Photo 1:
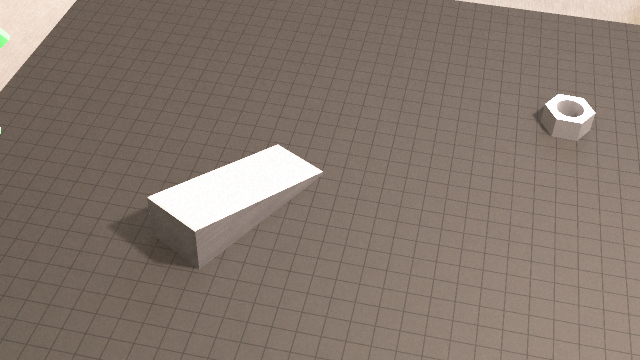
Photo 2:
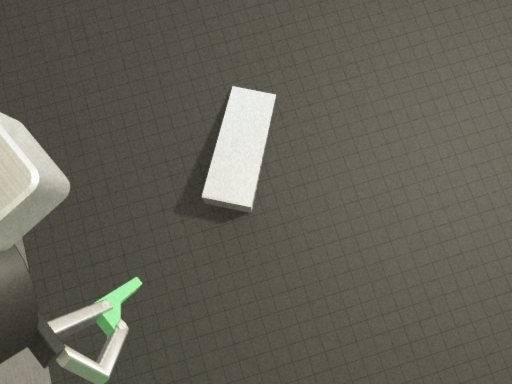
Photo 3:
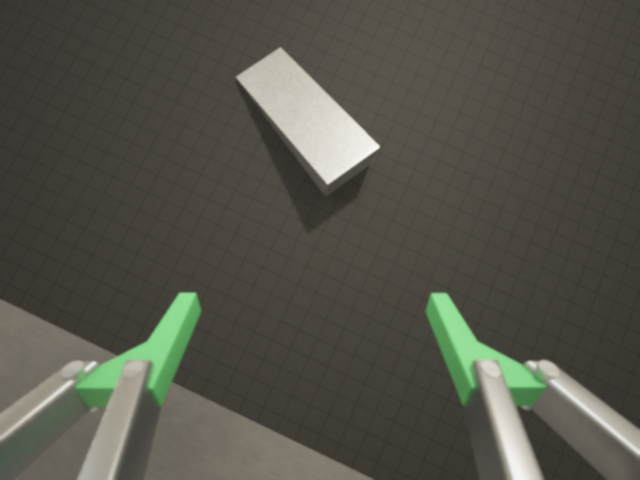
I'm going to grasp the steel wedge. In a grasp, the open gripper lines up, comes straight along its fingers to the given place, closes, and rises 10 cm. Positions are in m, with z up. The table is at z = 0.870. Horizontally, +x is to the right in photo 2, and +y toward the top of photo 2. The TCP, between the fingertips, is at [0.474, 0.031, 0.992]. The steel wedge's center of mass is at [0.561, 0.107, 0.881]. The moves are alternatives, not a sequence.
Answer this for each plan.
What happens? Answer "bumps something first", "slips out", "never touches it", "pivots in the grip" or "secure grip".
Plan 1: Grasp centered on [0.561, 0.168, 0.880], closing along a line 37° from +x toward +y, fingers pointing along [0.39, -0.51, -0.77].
slips out
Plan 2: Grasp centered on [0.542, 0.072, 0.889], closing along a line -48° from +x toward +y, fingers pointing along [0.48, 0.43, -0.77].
slips out
